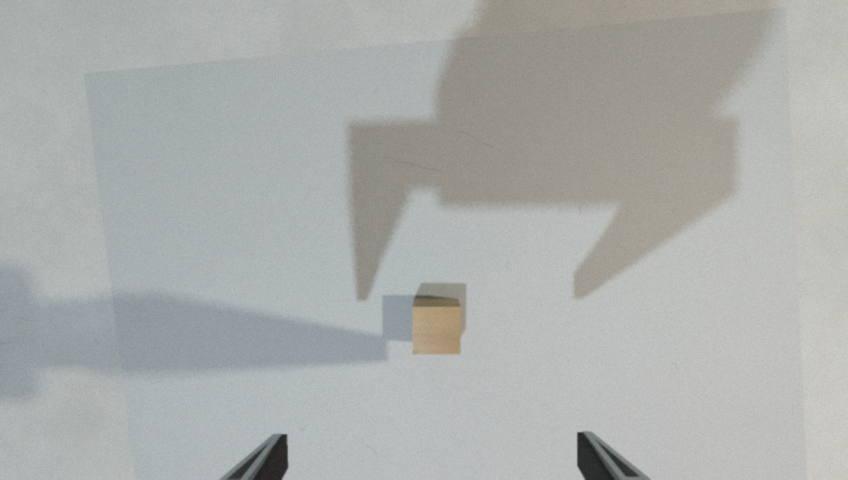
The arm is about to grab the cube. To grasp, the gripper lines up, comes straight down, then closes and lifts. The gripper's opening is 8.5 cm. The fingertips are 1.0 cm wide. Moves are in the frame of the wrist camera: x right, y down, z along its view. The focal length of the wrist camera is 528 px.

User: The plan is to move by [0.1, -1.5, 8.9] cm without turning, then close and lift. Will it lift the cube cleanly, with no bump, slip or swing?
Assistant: Yes
